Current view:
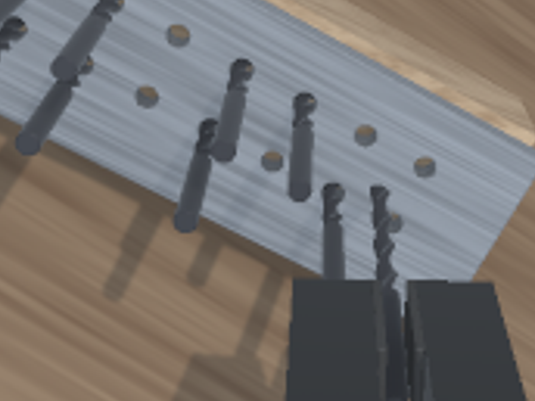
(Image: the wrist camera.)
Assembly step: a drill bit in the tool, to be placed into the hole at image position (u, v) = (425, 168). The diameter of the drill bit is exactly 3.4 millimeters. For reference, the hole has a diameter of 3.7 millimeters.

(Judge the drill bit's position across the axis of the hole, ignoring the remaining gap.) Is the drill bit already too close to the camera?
Yes
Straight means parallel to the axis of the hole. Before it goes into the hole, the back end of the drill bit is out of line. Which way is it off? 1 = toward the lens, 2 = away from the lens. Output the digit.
2
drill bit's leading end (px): (380, 189)
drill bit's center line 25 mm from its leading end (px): (386, 270)
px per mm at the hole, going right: 6.0
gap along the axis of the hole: 10.6 mm
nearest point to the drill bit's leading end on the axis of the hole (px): (429, 188)
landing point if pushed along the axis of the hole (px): (378, 168)
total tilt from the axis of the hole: 9.0 degrees
